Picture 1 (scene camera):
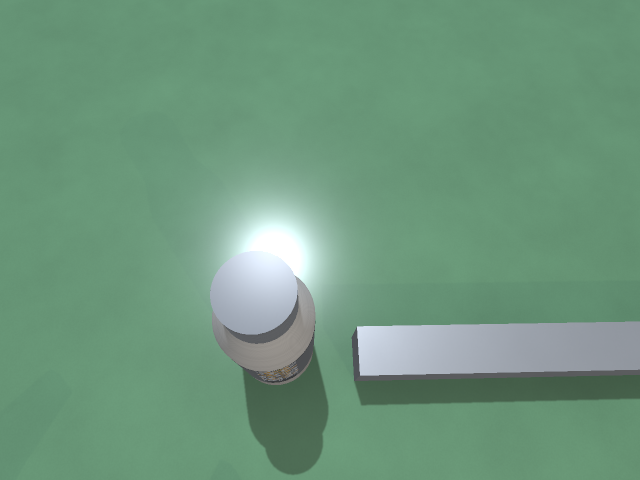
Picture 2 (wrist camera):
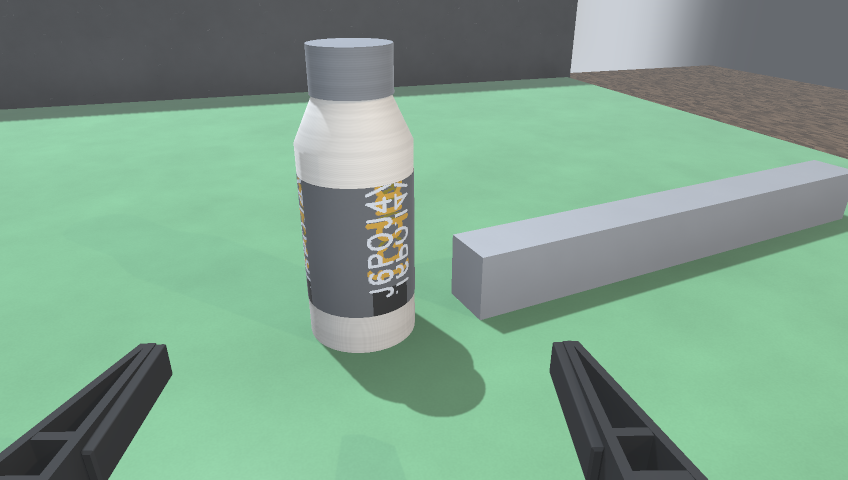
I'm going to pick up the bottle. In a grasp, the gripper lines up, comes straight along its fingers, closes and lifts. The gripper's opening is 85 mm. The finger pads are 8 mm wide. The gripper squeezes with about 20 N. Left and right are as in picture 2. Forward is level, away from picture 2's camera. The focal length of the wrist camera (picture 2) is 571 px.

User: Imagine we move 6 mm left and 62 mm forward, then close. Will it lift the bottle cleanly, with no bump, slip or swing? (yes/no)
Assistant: no

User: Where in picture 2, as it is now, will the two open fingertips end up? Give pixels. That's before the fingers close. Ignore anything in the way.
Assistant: [229, 239] and [493, 238]

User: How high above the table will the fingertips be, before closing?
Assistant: 47 mm

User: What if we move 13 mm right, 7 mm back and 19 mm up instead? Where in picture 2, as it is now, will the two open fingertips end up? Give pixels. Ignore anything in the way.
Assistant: [206, 299] and [633, 297]

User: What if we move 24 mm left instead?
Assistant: [62, 358] and [443, 355]

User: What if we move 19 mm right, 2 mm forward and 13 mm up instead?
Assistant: [248, 304] and [638, 302]
